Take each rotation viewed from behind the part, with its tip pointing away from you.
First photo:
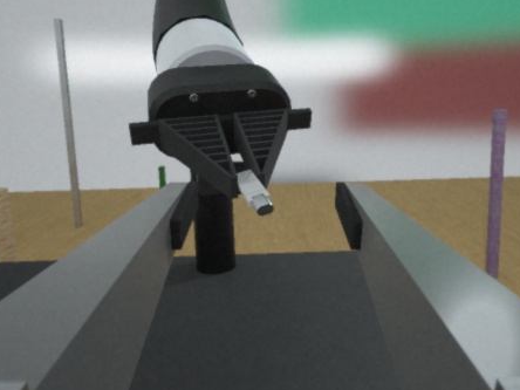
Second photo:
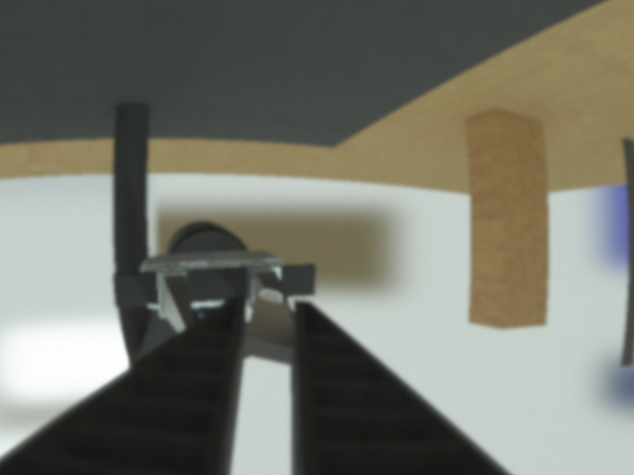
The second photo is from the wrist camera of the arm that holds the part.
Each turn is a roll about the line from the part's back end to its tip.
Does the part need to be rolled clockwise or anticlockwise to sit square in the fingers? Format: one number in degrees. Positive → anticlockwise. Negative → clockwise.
10.7
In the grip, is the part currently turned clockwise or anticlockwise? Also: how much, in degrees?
10.7° clockwise
